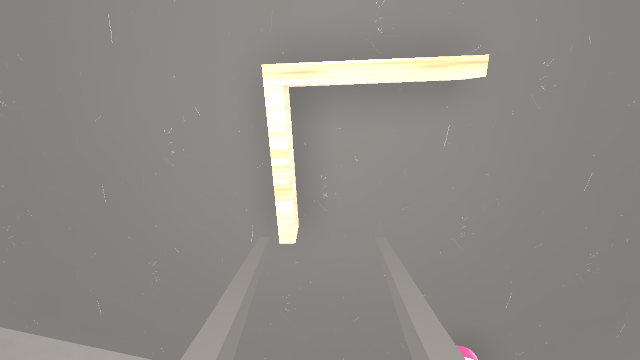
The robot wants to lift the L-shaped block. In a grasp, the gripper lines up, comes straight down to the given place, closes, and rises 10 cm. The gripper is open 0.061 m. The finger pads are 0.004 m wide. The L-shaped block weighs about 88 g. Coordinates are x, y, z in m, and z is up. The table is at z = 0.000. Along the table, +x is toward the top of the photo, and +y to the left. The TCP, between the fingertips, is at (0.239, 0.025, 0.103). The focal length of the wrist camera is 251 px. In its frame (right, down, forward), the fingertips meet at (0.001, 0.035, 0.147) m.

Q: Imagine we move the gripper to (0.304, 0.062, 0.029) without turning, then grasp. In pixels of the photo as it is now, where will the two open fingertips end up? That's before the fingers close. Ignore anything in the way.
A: (236, 116) and (313, 116)

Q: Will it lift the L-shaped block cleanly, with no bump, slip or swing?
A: Yes.

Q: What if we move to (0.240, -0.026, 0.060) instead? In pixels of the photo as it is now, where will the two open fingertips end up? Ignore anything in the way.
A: (350, 207) and (432, 207)

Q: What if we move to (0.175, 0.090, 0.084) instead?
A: (191, 301) and (274, 301)

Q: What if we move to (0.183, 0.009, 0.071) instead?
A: (303, 280) and (382, 280)

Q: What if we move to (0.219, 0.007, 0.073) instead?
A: (304, 241) and (389, 241)
